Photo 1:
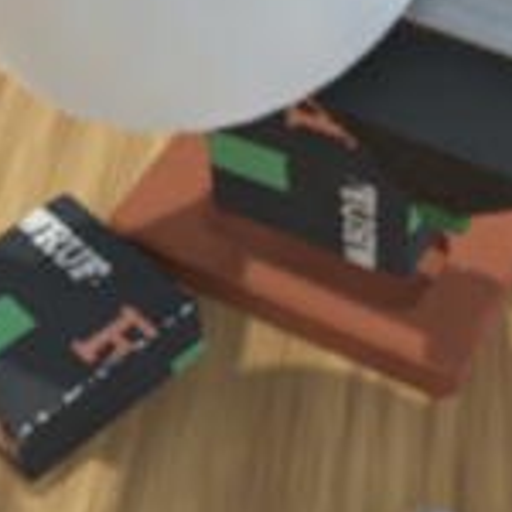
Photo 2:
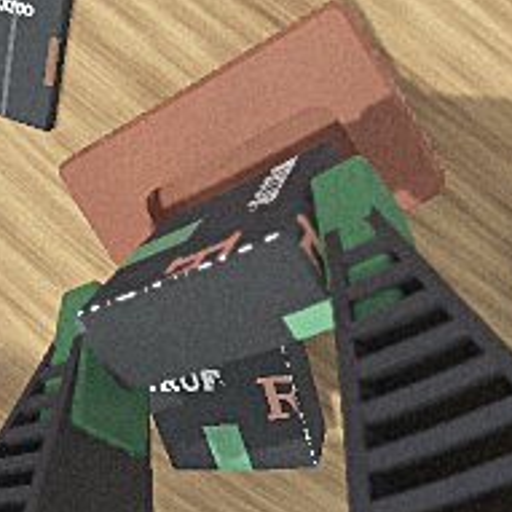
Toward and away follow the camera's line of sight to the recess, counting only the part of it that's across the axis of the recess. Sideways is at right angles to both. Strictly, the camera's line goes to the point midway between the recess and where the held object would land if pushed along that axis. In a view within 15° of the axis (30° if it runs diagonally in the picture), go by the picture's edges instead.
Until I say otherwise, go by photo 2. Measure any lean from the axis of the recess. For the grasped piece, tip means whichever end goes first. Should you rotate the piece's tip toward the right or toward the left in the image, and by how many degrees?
Toward the left, 2°

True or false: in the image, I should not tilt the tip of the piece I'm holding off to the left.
False

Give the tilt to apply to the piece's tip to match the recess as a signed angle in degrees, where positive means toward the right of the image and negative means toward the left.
-2°

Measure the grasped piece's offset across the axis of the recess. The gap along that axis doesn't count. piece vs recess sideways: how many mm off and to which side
3.4 mm, right

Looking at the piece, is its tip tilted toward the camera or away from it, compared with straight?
toward

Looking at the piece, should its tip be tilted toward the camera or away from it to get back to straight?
away

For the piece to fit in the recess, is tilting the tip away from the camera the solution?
Yes
